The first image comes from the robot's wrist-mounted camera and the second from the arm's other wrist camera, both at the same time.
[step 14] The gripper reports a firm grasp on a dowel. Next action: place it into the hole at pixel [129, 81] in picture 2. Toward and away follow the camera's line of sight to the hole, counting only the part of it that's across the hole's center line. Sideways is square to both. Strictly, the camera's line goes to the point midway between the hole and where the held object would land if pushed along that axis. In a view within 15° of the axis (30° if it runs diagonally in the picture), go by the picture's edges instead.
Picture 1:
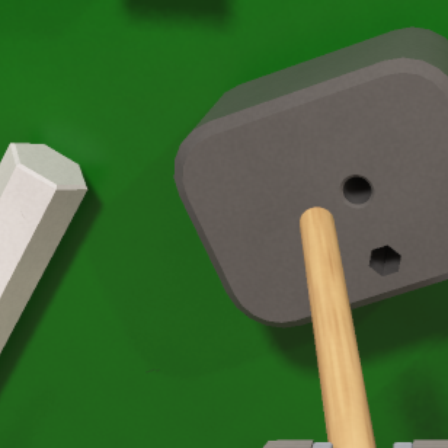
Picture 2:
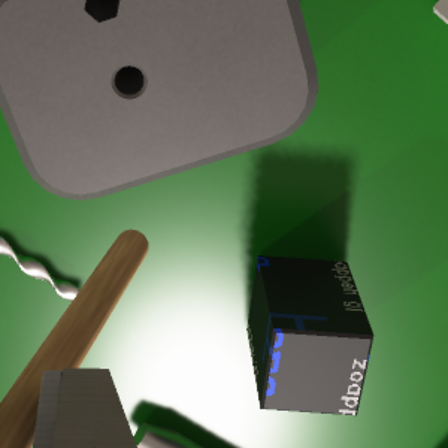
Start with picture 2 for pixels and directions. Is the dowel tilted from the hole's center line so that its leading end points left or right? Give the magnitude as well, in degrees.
Right, 11°
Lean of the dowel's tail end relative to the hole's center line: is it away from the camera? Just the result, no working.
No
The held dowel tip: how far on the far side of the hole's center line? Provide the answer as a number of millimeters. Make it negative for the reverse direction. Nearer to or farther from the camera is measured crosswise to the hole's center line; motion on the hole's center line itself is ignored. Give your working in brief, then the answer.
Picture 2: leading end at [133, 244], hole at [129, 81]
Picture 1: leading end at [316, 221], hole at [356, 191]
Let g be the gap along the axis, d the offset away from picture 2's camera, and s the offset to the right in picture 2
s ≈ 0.8 mm
In picture 2 it looks 22.4 mm out along the axis: 0.3 g + 0.95 d - 0.01 s = 22.4
In picture 1 it looks 5.6 mm out along the axis: 0.33 g - 0.89 d + 0.31 s = 5.6
Solving: g = 43.1 mm, d = 10.0 mm
Answer: +10.0
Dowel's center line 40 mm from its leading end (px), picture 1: [343, 391]
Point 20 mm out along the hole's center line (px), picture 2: [128, 122]
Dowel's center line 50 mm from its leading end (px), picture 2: [35, 394]
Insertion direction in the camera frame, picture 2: [0.00, -0.48, 0.87]
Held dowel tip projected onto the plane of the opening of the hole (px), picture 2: [133, 137]
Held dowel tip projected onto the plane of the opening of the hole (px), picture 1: [349, 135]
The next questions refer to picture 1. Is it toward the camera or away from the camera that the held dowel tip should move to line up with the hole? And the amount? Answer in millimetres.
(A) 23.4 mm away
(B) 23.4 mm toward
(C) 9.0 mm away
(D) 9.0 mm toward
C
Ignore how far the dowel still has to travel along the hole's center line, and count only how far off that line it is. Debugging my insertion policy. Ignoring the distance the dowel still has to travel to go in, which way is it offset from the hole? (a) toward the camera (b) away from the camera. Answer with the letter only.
a
